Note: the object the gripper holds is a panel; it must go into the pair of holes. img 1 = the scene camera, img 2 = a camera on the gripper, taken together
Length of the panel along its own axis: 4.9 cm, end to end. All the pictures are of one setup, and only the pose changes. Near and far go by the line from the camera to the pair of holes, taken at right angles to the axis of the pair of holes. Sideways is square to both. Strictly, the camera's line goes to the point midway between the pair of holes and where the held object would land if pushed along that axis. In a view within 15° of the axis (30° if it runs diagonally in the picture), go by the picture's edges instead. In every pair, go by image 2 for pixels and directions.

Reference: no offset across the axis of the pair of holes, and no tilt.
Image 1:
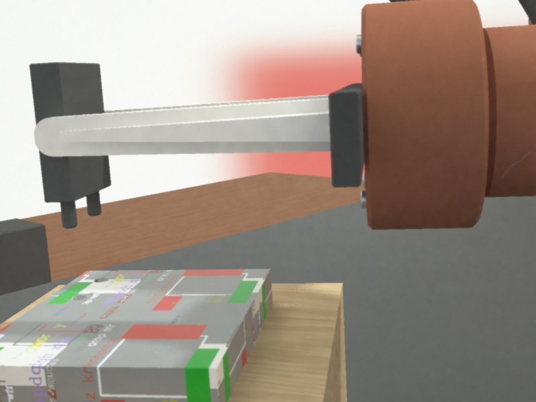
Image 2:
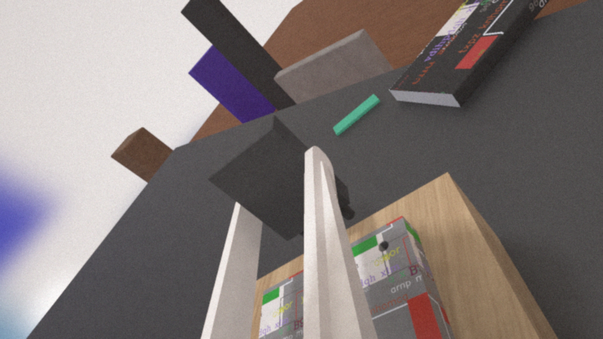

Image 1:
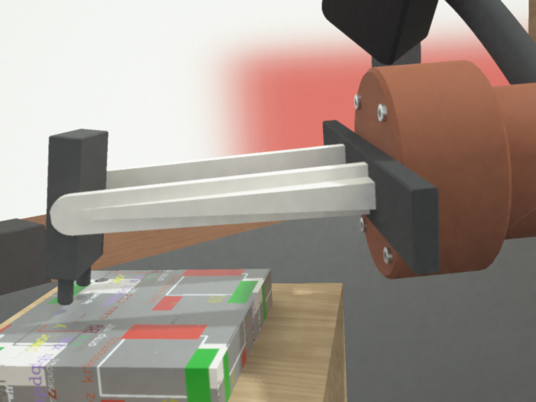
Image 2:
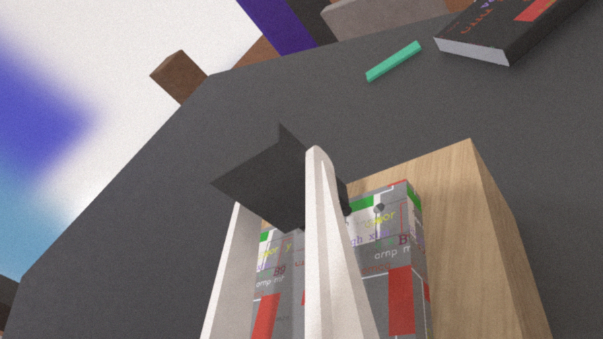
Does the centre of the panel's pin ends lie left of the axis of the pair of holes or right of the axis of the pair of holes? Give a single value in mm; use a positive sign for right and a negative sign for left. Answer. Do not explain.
-9.9

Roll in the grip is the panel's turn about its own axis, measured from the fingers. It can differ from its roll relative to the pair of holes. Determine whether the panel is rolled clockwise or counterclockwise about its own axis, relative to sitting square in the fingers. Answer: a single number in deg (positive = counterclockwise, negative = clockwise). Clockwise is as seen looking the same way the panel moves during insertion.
-5

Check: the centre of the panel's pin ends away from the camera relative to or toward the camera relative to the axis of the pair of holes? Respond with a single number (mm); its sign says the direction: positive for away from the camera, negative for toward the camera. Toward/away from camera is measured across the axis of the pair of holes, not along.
7.2
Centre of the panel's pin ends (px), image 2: (328, 220)
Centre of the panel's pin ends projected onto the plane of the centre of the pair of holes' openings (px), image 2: (331, 223)
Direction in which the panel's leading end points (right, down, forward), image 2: [0.60, 0.53, 0.60]

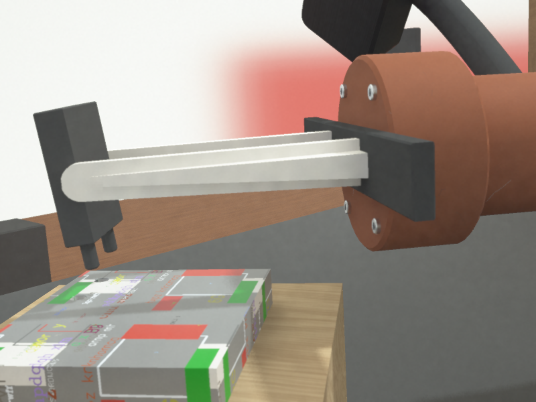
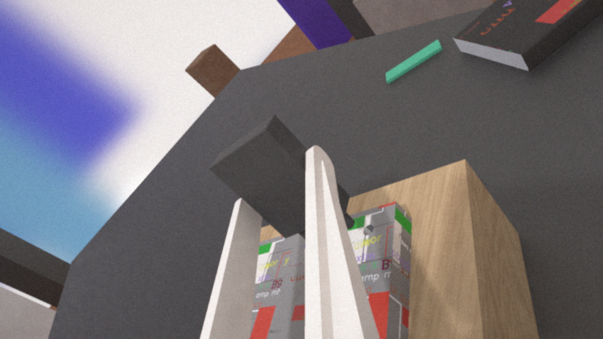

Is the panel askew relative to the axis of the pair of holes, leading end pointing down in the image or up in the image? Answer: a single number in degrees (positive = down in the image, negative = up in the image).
3

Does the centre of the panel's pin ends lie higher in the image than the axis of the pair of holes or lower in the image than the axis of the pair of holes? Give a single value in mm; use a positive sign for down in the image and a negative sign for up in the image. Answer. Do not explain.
4.0

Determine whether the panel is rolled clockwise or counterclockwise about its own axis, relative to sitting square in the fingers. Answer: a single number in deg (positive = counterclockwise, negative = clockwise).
-13

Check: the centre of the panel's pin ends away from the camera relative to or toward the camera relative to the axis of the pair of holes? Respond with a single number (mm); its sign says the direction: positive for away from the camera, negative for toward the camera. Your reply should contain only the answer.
-3.5
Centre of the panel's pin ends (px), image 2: (331, 233)
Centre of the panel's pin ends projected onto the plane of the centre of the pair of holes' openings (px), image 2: (346, 246)
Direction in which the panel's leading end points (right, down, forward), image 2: [0.65, 0.68, 0.35]

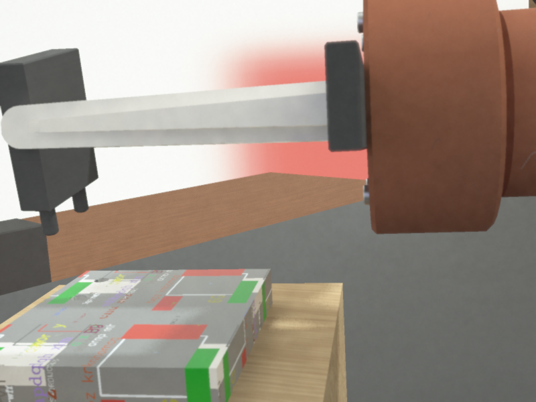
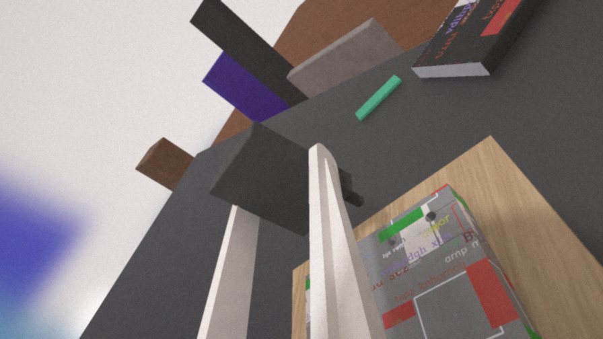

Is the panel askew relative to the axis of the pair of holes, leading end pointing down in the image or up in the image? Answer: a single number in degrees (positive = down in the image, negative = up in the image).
-8

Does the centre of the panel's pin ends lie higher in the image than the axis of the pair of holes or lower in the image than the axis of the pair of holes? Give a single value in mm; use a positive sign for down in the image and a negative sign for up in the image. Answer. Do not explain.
11.6

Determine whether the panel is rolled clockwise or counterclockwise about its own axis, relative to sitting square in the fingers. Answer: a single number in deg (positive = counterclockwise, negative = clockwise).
-4

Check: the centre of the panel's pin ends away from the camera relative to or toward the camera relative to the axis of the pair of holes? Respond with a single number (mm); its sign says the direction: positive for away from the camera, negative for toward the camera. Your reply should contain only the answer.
5.1
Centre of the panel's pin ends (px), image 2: (345, 216)
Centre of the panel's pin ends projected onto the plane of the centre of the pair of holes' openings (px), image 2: (385, 246)
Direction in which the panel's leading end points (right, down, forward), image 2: [0.83, 0.44, 0.35]
